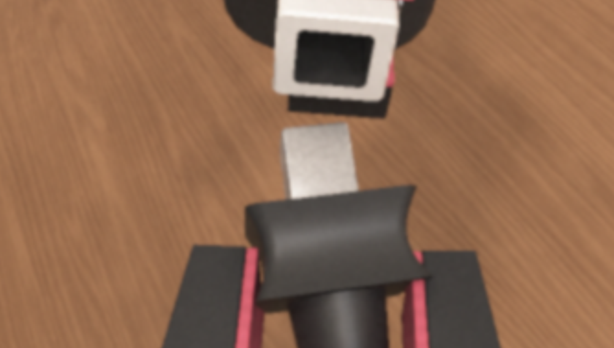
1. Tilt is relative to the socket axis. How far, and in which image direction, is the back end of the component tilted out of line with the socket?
10° to the right
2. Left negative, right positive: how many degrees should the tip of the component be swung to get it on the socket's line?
10°
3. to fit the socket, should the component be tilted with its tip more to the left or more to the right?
right
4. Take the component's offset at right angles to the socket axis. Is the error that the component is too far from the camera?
Yes
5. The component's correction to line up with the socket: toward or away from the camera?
Toward
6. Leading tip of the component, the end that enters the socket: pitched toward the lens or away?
Toward the lens
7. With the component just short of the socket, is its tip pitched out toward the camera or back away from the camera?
Out toward the camera
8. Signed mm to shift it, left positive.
-3.0 mm
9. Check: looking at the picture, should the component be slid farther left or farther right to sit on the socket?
Farther right
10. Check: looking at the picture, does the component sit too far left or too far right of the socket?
Too far left
